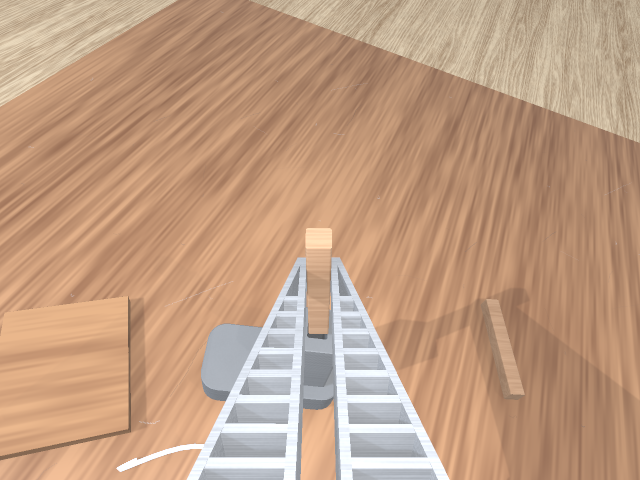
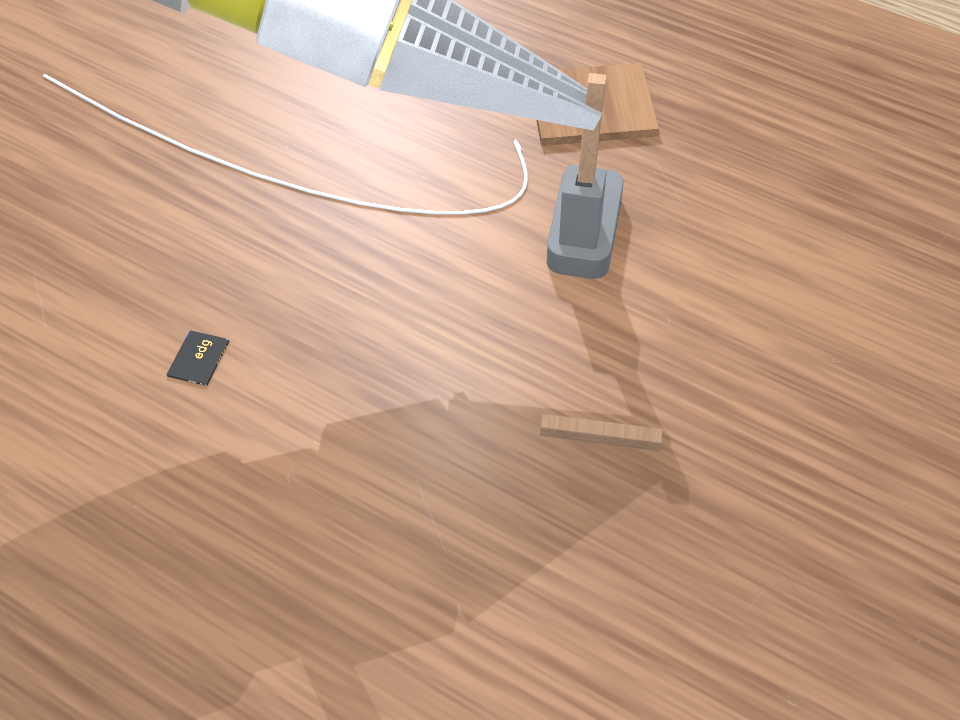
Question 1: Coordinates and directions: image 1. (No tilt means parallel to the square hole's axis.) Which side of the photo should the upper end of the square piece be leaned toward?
The right.
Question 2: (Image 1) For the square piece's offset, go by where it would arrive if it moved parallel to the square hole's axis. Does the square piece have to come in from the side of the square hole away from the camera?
Yes
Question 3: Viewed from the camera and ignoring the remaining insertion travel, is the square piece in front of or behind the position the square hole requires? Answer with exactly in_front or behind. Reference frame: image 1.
behind
